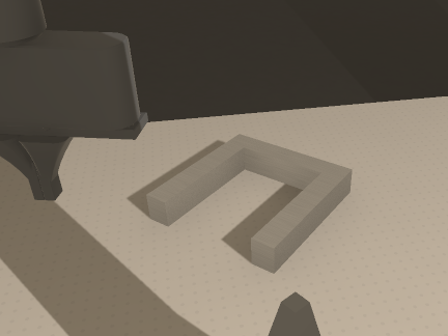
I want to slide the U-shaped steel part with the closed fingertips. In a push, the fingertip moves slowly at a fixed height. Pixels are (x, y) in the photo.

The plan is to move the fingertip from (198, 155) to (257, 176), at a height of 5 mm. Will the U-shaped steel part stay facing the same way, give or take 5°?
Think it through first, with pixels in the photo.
In the photo, it goes mostly right.
The center of mass is at (262, 186). Projected to the push's height, it's at (262, 193).
The push's line passes above the center of mass.
Pushing right, above the center of mass, turns it clockwise.
Answer: No.
